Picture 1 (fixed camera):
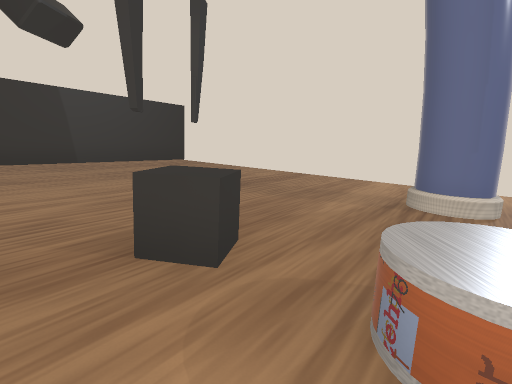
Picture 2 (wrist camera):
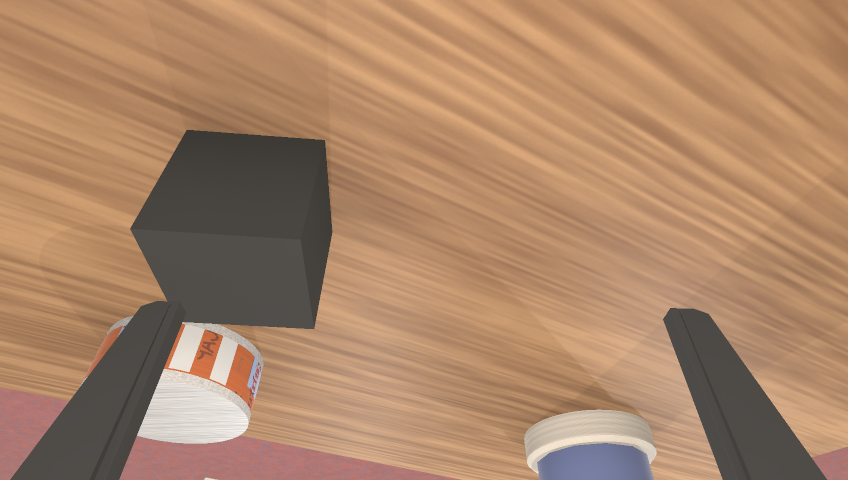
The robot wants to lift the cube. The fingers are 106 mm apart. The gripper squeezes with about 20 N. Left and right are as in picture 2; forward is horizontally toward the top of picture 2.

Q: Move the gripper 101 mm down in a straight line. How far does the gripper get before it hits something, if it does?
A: About 80 mm
